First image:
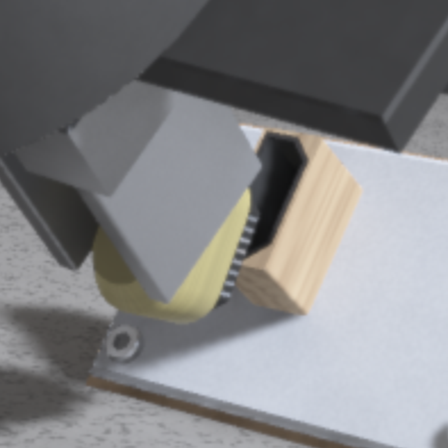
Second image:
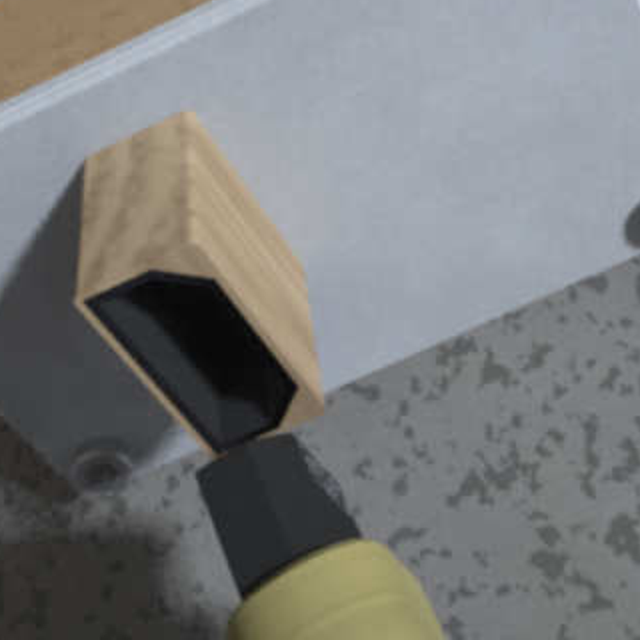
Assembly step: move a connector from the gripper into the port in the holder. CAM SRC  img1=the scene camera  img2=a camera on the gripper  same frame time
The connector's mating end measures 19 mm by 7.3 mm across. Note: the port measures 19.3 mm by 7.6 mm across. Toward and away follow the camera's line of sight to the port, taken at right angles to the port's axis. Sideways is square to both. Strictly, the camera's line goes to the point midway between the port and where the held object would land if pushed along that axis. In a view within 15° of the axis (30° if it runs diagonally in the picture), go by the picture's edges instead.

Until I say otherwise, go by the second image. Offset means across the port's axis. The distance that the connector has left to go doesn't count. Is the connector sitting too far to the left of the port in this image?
No
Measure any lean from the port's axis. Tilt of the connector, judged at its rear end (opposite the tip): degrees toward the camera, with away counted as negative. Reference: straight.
-13°
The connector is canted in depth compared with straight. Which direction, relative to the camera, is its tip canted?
Toward the camera
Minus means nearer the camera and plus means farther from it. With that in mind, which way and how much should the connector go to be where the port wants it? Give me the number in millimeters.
-10.0 mm
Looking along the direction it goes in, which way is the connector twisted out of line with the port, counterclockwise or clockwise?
It's twisted 5° clockwise out of line.
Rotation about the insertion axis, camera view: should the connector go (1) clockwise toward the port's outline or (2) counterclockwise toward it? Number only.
2
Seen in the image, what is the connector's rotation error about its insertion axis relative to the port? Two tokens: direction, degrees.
clockwise 5
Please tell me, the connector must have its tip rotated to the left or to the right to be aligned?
To the right.
